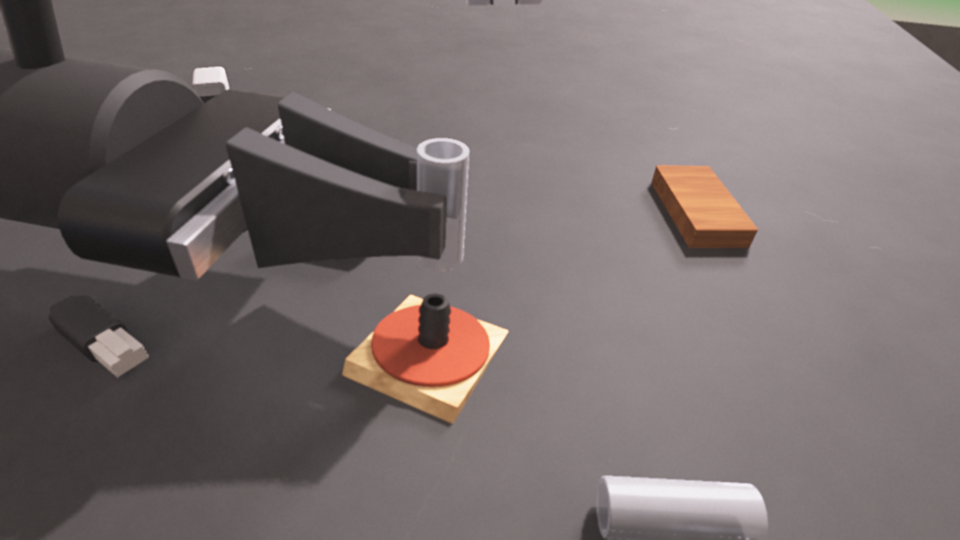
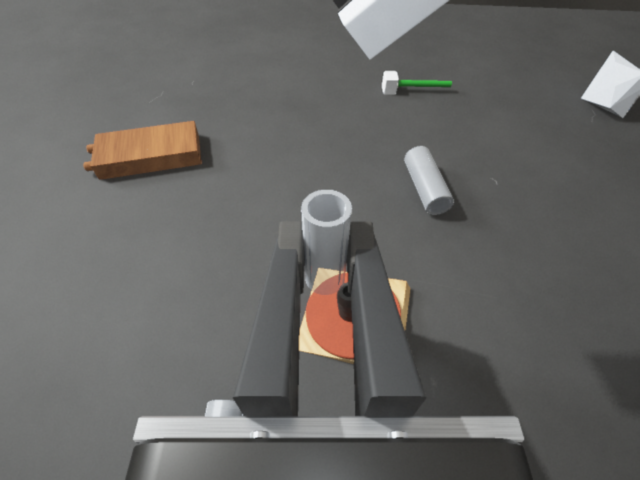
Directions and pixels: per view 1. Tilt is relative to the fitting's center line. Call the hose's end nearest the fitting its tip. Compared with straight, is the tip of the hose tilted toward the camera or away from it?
The tip is tilted 6° away from the camera.
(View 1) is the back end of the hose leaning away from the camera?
no
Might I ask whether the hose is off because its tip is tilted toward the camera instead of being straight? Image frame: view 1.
No
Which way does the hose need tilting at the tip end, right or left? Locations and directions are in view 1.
Left
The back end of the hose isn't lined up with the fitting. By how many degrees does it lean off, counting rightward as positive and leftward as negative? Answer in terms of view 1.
-2°
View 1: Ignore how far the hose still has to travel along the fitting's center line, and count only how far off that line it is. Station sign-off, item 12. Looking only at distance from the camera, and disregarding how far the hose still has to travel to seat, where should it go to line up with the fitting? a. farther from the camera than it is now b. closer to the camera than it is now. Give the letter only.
b
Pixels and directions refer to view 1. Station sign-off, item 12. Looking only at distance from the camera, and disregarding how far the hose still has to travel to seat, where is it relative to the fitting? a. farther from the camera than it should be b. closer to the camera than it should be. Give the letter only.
a
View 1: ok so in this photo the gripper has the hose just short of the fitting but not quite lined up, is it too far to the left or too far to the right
too far to the right
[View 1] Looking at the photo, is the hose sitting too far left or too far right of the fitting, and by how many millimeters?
Too far right, 1.0 mm
